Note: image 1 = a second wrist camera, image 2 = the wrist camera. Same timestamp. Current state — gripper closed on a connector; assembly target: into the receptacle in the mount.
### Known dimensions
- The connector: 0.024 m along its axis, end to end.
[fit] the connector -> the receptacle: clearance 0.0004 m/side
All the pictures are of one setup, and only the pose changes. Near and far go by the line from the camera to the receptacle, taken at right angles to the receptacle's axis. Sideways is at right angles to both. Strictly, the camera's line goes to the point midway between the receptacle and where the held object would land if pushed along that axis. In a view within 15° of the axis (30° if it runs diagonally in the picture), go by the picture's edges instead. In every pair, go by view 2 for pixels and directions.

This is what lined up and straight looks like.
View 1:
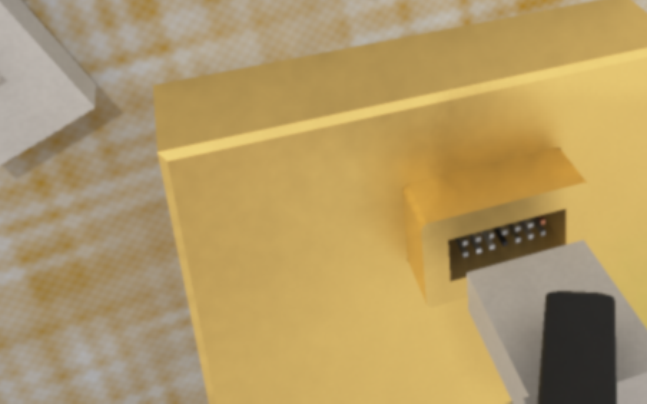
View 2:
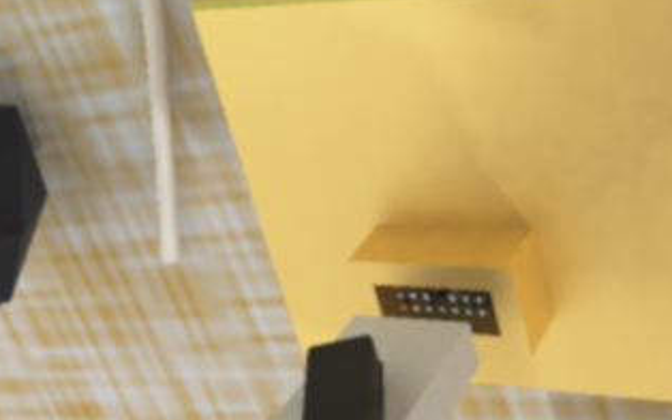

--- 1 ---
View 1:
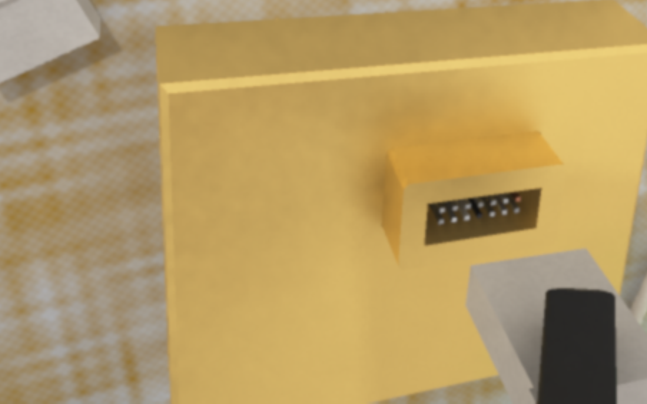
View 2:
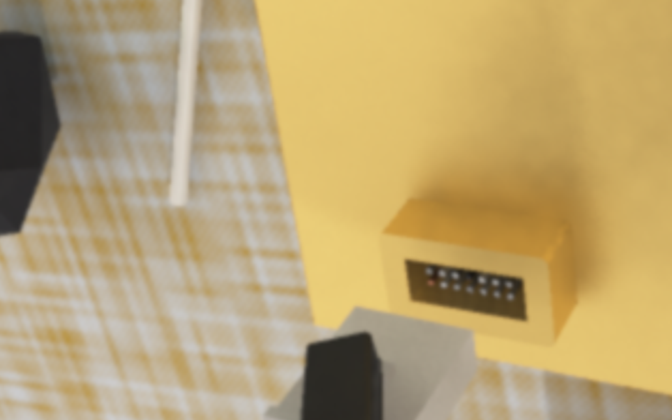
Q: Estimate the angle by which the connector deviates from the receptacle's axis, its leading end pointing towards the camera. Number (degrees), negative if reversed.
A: 0

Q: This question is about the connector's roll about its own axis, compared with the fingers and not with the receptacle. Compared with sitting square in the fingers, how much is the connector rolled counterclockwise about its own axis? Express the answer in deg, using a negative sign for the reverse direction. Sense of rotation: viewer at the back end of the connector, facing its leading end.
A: -9

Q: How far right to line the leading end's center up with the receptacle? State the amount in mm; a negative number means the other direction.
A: 1.9
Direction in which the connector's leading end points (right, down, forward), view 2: [0.45, -0.46, 0.77]
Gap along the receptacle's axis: 12.5 mm

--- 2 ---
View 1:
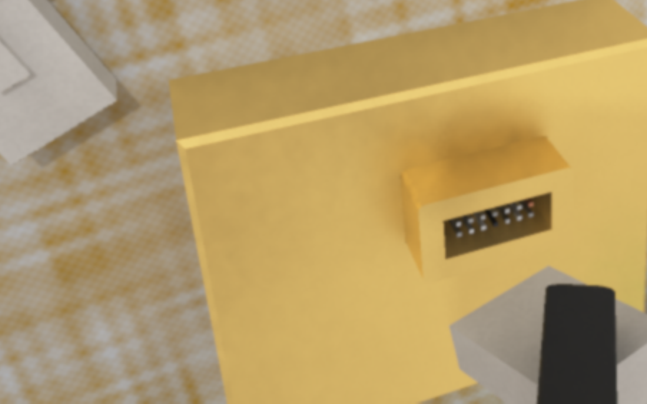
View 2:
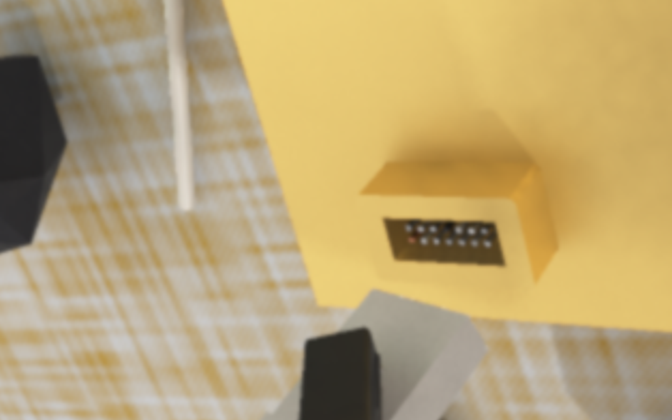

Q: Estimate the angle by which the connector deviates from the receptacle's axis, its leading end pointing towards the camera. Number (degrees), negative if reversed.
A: 22

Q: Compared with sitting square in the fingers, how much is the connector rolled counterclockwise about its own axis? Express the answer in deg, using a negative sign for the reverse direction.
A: 1

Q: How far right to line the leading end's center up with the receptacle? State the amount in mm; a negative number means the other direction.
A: -4.5
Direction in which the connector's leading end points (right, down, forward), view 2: [0.59, -0.66, 0.47]
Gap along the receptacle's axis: 17.5 mm

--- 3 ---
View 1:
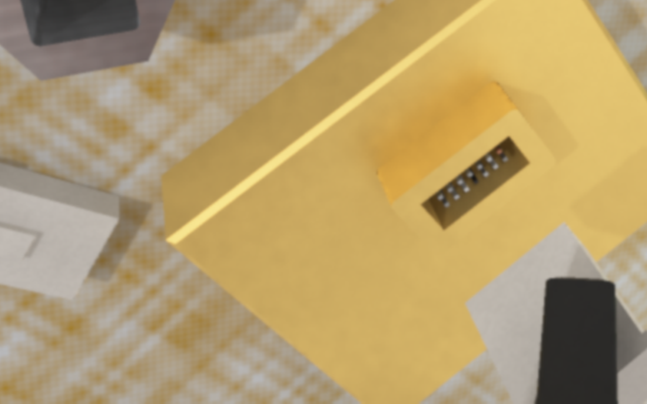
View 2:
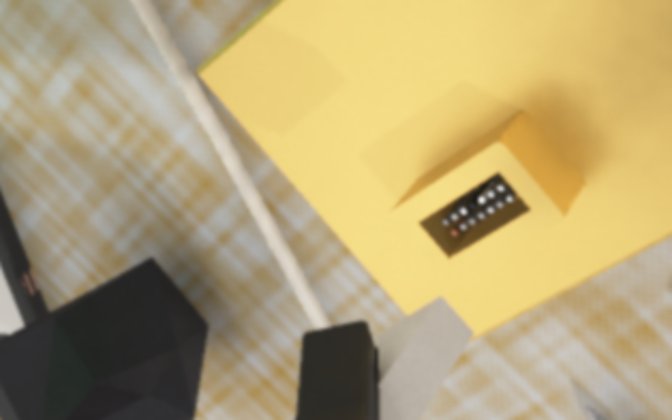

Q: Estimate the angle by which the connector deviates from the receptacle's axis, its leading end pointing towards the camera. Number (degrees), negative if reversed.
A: 0

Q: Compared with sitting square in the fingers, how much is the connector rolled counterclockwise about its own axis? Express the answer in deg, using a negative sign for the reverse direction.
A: 32

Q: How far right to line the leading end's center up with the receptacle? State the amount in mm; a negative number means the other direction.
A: -3.3
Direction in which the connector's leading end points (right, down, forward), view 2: [0.45, -0.46, 0.77]
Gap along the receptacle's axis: 25.5 mm
